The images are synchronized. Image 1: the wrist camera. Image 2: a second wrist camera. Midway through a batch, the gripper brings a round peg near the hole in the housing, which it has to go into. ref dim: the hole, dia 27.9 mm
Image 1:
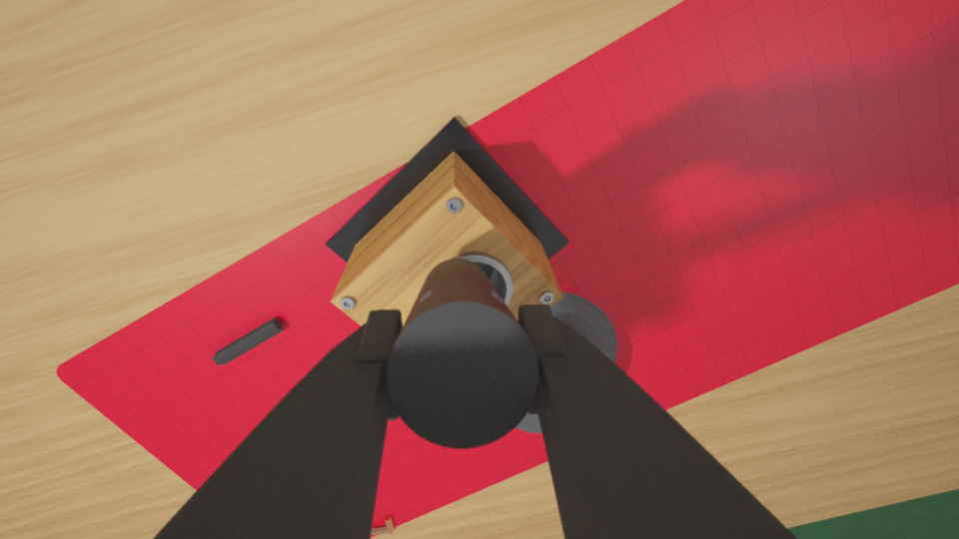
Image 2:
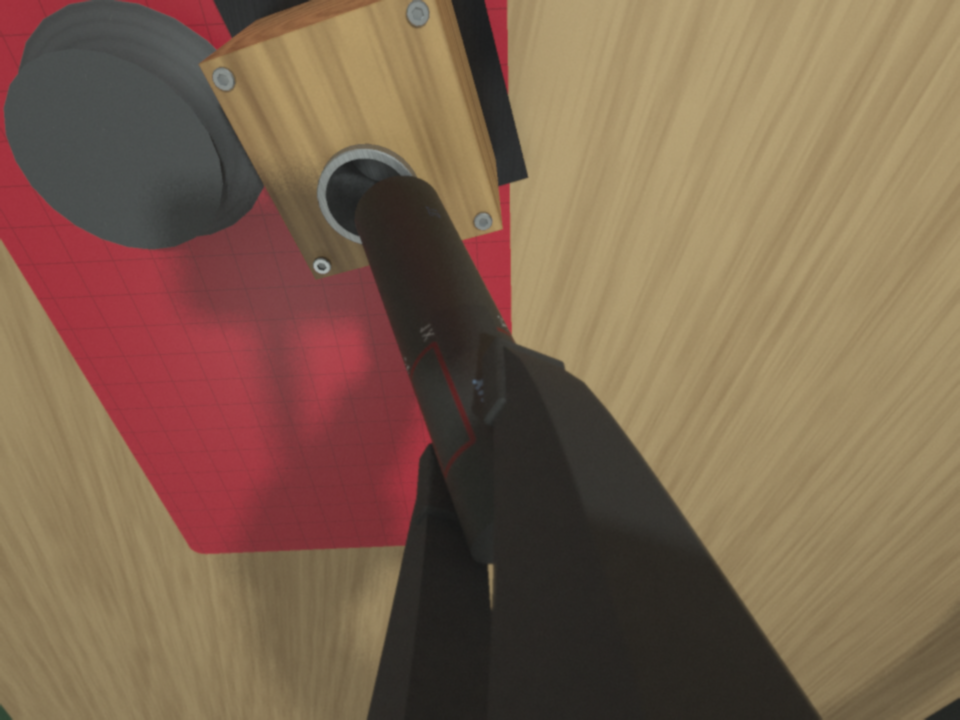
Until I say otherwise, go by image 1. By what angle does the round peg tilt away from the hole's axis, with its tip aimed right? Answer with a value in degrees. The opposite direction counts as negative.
-1
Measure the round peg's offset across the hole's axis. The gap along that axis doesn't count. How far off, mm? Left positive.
7.3 mm
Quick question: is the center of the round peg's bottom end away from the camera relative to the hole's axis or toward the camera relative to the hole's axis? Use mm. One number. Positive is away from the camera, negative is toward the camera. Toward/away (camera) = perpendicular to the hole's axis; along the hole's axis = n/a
-9.1
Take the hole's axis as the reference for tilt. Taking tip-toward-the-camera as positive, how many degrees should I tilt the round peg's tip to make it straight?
21 degrees
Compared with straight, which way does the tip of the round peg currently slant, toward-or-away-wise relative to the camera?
Away from the camera
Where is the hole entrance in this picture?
[474, 291]
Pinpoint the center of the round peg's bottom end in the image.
[457, 292]
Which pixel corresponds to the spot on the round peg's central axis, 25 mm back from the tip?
[457, 302]
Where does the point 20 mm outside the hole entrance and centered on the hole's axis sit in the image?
[476, 315]
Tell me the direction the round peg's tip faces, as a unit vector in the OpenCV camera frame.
[-0.06, -0.09, 0.99]
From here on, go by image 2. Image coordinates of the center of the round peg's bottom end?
[398, 215]
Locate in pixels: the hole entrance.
[369, 200]
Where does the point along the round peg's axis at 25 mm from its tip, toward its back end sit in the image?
[421, 266]
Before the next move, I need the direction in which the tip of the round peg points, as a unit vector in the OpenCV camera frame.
[-0.33, -0.72, 0.61]
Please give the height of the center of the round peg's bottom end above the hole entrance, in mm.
16.6 mm
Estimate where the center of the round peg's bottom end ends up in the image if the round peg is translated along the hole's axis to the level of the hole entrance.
[403, 191]
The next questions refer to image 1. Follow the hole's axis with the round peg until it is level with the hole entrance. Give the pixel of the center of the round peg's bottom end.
[456, 273]
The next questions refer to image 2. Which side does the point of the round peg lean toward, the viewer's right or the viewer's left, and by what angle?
The viewer's left, 20°
